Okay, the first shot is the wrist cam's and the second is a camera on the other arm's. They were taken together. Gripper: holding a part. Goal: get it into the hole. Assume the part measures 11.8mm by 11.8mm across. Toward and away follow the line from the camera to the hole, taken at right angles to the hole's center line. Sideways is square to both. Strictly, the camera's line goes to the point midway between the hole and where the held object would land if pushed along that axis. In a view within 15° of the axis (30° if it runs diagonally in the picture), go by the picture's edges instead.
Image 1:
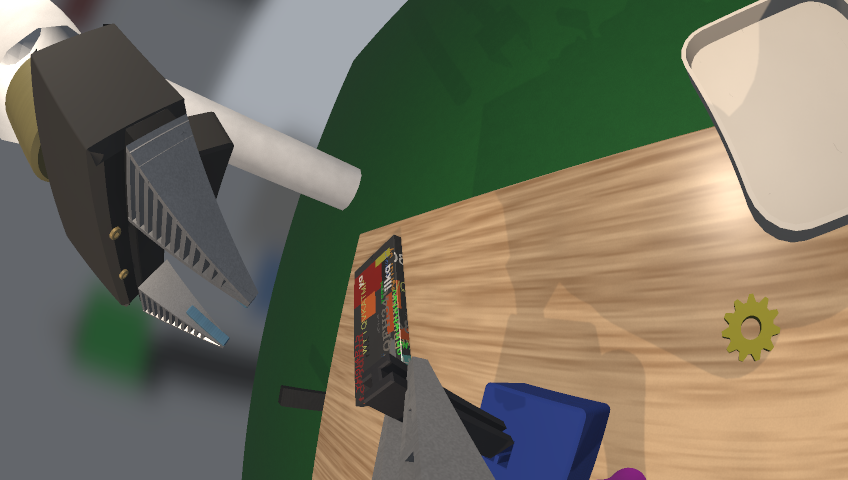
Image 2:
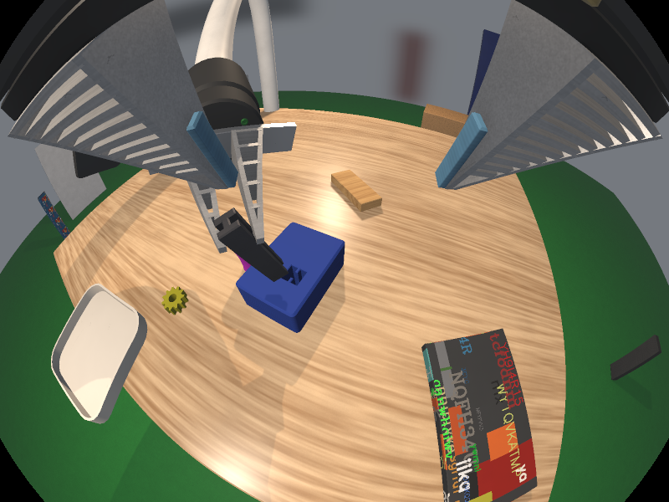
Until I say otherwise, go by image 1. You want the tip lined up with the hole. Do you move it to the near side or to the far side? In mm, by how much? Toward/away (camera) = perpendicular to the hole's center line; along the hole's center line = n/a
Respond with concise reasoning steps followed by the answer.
Image 1: tip at (497, 440), hole at (498, 450)
Image 2: tip at (278, 270), hole at (294, 274)
Let g be the gap along the axis, d the offset away from image 1's camera, and s the offset downward in image 1
s ≈ -4.4 mm
In image 1 it looks -0.6 mm out along the axis: 0.64 g + 0.77 d + 0.02 s = -0.6
In image 2 it looks -10.2 mm across the axis (right is positive): 0.97 d + 0.23 s = -10.2
Solving: g = 10.6 mm, d = -9.5 mm
Answer: Far side, 9.5 mm

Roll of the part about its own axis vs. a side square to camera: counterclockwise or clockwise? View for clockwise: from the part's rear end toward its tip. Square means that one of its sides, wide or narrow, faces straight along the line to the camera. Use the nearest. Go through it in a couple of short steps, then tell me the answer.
Across its tip, its midline runs from (487, 446) to (508, 433)
Square to the camera, that would run from (492, 451) to (503, 429)
So it's rolled about 35° clockwise
Answer: Clockwise

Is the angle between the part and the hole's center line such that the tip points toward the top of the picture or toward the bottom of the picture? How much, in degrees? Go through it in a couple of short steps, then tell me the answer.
Tip at (497, 440)
50 mm back along its center line: (415, 399)
If it were straight, that would be at (394, 450)
The difference has a component of 48.2 px toward the top of the picture
At about 3.08 px/mm, that's 48.2 / 3.08 = 15.6 mm
Its rear end leans asin(15.6 / 50) = 18° that way, so its tip points toward the bottom of the picture
Answer: Down, 18 degrees

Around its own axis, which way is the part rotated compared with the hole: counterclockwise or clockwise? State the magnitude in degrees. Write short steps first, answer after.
Across its tip, its midline runs from (487, 446) to (508, 433)
Matched to the hole, that would run from (491, 451) to (503, 429)
So it's rolled about 34° clockwise
Answer: Clockwise, 34 degrees

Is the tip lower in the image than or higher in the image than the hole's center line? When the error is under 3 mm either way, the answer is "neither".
Higher

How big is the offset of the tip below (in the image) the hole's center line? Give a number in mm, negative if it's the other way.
-4.4

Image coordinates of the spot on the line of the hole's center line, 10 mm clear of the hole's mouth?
(483, 452)

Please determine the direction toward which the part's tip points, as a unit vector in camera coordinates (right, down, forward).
[0.65, 0.63, 0.42]

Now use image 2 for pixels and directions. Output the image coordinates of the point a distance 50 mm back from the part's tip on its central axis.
(242, 238)

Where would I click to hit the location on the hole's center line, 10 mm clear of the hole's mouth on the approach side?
(292, 266)

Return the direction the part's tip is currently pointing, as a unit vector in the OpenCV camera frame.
[0.15, 0.39, 0.91]

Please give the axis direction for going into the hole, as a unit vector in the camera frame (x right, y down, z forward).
[-0.01, 0.67, 0.74]

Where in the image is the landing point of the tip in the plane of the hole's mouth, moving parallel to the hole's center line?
(280, 279)

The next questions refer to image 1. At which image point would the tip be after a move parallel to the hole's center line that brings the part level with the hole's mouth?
(513, 437)

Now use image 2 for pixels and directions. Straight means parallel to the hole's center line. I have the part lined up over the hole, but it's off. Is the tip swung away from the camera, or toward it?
Away from the camera.

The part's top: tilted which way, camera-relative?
Toward the camera.

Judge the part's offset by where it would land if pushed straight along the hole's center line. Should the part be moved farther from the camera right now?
Yes
